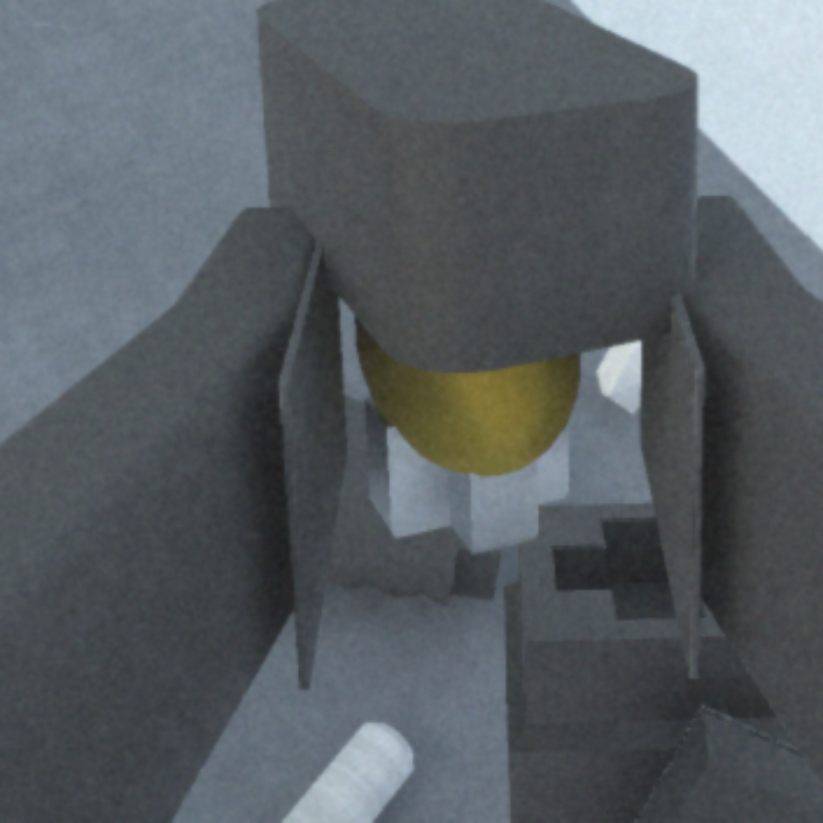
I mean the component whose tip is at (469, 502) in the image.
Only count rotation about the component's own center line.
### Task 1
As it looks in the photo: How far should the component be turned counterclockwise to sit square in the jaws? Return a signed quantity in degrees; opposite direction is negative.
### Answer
-22

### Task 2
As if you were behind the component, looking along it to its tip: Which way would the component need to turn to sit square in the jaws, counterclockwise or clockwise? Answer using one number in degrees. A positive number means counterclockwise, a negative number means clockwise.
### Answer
-22

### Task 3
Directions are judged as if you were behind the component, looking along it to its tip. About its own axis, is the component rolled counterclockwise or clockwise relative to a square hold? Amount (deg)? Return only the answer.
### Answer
22 degrees counterclockwise
